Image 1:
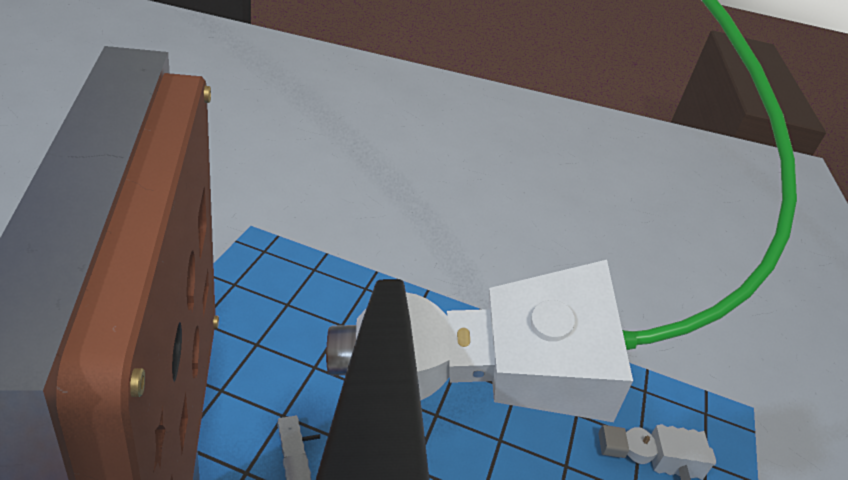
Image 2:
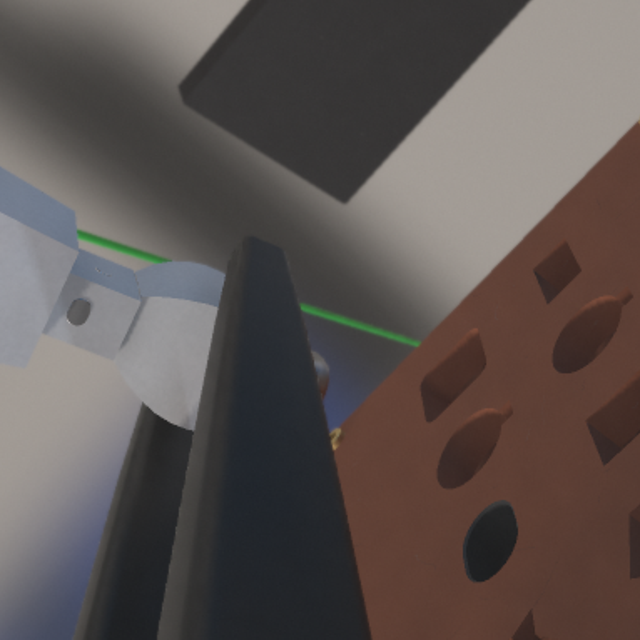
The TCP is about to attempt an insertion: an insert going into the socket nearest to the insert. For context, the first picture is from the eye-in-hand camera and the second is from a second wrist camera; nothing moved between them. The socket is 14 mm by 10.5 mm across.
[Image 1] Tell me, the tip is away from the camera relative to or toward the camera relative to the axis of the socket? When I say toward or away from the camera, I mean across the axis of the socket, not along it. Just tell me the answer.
Away
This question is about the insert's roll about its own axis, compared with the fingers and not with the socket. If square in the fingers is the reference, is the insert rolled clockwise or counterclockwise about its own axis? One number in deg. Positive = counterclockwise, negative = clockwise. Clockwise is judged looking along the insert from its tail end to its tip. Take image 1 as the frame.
22
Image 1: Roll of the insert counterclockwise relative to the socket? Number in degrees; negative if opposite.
14
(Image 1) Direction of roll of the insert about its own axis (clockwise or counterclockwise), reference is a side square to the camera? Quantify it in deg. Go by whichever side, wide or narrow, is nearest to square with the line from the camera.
Clockwise, 28°
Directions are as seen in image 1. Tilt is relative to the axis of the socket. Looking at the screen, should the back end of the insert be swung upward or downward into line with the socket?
downward
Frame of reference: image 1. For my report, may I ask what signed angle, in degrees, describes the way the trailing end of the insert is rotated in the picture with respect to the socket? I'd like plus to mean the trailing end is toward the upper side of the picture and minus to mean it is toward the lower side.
+3°
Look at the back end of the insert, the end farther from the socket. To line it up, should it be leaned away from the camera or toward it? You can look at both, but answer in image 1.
Away
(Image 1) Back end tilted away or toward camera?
toward
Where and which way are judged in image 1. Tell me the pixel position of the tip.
(329, 350)
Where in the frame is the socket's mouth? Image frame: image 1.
(177, 351)
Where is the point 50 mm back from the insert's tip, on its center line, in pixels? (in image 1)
(529, 343)
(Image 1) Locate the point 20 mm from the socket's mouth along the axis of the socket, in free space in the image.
(264, 352)
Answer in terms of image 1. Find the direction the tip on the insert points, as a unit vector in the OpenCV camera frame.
[-1.00, 0.04, 0.02]
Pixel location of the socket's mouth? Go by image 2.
(489, 540)
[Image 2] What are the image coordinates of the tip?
(312, 388)
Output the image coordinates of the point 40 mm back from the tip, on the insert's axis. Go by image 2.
(56, 286)
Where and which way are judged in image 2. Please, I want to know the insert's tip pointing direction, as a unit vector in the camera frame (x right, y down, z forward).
[0.89, 0.39, 0.24]
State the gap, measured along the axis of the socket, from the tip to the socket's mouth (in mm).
35.9 mm
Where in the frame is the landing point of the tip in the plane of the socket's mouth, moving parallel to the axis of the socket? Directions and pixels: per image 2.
(495, 522)
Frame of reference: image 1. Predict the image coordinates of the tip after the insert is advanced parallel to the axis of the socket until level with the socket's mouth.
(179, 348)
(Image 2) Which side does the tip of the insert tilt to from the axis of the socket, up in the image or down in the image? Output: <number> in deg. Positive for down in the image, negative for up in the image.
-14
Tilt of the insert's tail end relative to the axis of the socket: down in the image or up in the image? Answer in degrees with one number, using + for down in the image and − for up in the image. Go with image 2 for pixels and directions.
14
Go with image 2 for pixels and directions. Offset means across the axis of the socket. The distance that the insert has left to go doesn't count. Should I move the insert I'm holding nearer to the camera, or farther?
I should move it nearer.
